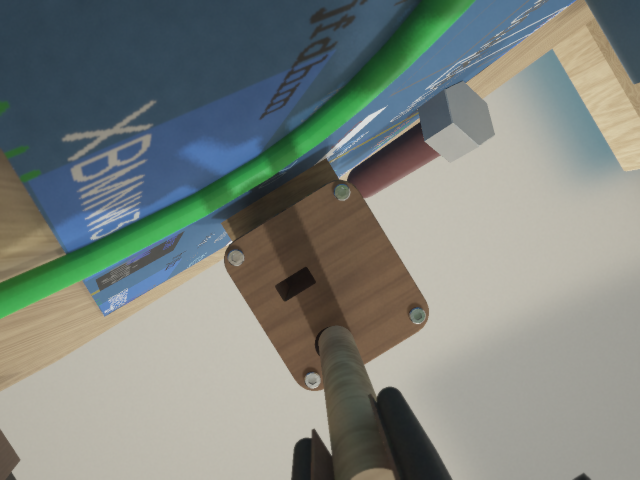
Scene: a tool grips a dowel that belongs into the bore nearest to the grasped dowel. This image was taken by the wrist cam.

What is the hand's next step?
Shift the dowel 1.2 mm to the left and 0.8 mm toward the bottom of the picture. Then guide it straight in.
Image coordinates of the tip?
[336, 343]
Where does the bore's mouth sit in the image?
[332, 344]
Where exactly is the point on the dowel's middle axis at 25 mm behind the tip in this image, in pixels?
[342, 367]
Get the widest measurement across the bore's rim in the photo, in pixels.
36
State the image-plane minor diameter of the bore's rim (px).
35
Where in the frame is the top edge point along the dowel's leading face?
[336, 325]
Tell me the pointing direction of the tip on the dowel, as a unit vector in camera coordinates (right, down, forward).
[-0.04, -0.07, 1.00]
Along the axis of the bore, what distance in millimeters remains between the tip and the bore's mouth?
Hard to tell when looking along the axis: probably 0 to 6 mm. A look from the side would settle it.
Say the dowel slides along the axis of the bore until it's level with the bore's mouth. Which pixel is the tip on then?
[336, 342]
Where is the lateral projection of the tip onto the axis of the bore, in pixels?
[332, 345]
